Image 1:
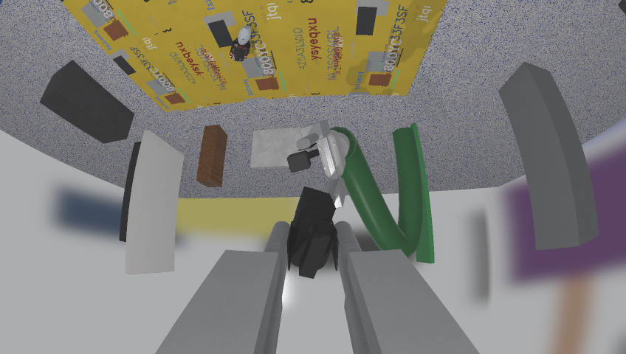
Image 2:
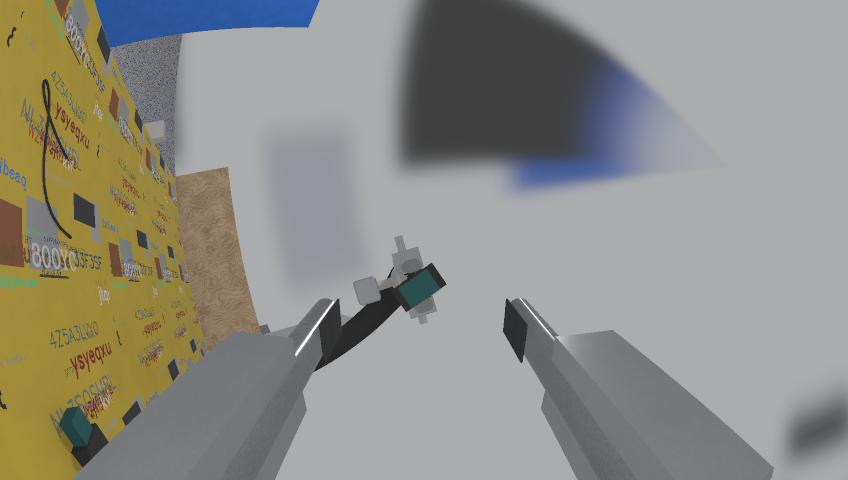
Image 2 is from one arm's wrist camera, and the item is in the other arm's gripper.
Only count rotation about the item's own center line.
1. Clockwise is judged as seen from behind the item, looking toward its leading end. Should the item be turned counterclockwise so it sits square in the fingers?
yes

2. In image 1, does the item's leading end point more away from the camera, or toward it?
away
